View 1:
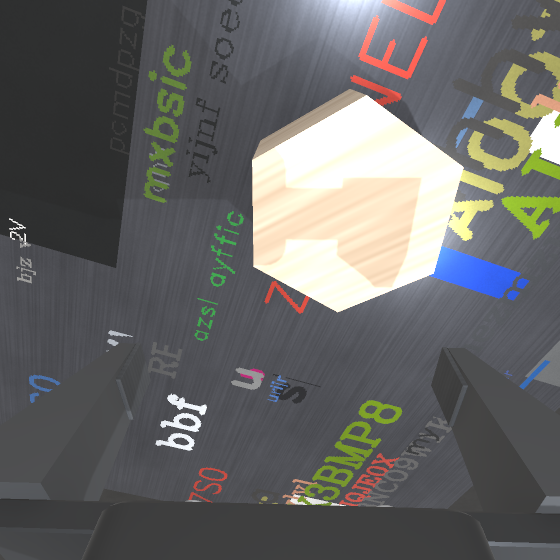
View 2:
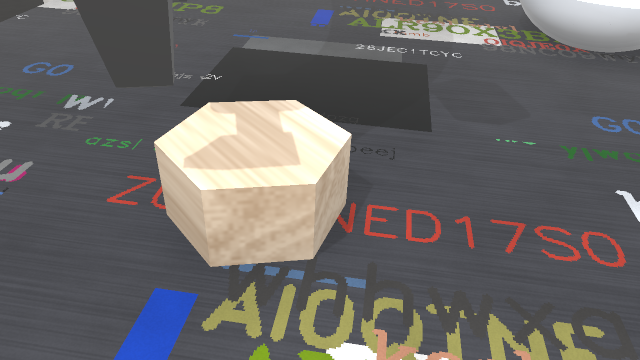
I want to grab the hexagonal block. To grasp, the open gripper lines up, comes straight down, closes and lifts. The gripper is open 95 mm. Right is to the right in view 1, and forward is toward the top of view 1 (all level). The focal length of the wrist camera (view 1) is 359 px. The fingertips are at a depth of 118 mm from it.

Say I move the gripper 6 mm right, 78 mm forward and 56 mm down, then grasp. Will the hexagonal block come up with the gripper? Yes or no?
No
